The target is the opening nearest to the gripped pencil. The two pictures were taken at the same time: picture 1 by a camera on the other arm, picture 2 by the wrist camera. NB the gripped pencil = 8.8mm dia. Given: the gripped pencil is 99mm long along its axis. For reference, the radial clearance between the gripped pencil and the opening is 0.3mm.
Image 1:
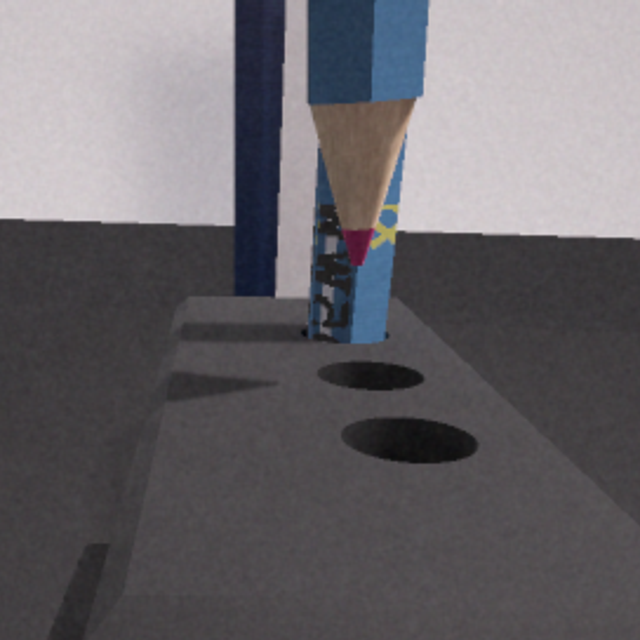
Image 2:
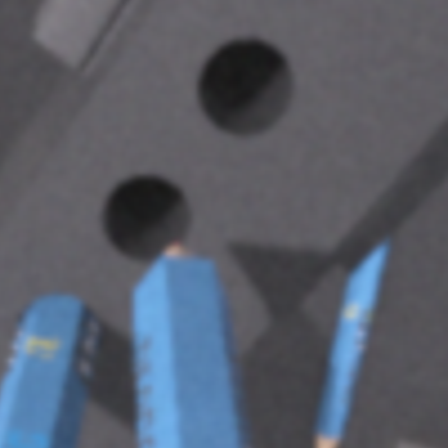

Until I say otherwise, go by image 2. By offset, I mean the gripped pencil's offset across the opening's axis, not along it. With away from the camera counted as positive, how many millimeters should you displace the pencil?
1 mm
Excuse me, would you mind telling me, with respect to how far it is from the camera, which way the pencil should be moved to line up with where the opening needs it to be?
Farther from the camera
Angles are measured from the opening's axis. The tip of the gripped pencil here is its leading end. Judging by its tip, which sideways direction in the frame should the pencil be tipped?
Right
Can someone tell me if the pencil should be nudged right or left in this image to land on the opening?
It should be nudged left.
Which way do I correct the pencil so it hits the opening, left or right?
left
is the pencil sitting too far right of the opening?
yes
